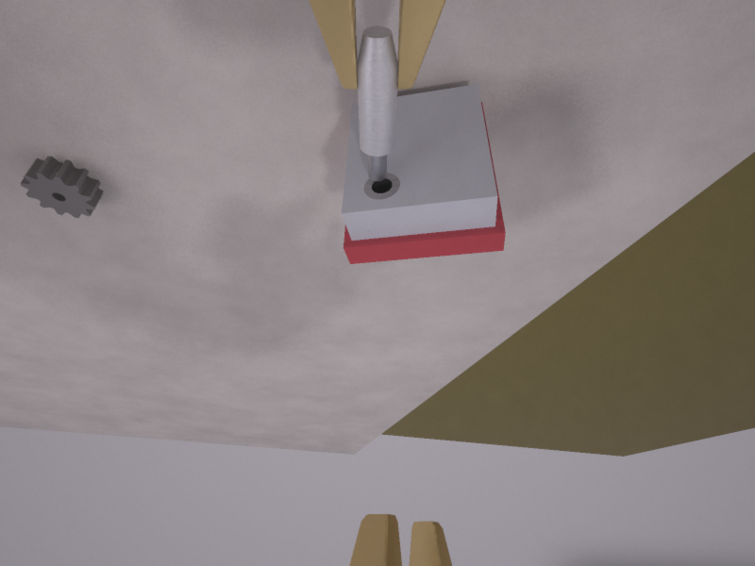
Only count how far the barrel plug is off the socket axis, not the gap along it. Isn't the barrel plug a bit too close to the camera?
No
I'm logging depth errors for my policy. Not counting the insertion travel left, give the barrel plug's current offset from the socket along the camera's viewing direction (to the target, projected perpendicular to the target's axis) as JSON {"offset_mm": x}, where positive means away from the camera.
{"offset_mm": 3.4}
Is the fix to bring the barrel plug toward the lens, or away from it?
Toward the lens, 3.4 mm.
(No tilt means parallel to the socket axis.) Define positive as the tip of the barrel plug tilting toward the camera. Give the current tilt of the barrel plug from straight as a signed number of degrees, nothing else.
2.6
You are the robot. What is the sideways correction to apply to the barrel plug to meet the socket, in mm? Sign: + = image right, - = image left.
+0.7 mm
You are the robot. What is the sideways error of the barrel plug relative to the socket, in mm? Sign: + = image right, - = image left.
-0.7 mm
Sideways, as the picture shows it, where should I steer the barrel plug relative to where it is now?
Further right
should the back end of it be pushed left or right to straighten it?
left
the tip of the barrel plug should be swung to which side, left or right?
right
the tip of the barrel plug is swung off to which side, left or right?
left
